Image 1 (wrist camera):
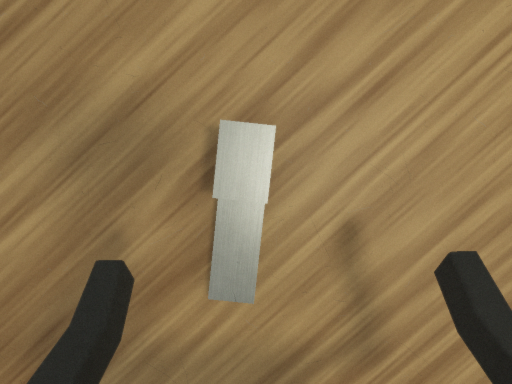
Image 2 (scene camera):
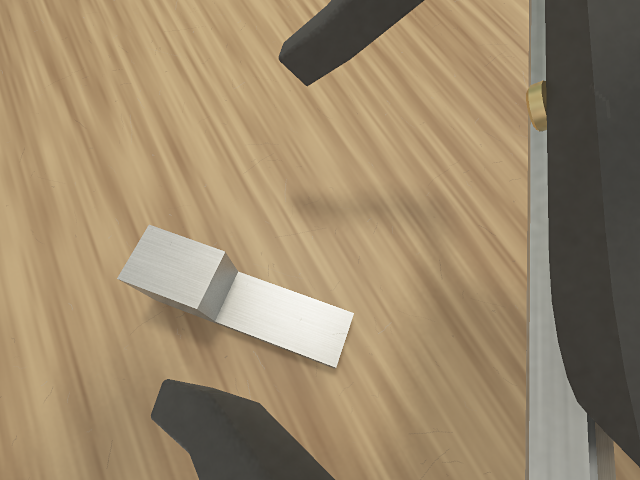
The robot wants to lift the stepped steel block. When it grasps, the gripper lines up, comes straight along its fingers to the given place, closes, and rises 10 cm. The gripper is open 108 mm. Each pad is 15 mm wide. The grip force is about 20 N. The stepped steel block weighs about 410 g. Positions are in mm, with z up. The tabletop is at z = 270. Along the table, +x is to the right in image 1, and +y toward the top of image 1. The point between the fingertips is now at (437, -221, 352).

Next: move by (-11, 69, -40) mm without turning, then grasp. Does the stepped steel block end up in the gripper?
No.

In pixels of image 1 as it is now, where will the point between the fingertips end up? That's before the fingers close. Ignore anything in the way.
(254, 89)

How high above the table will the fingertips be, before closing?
42 mm
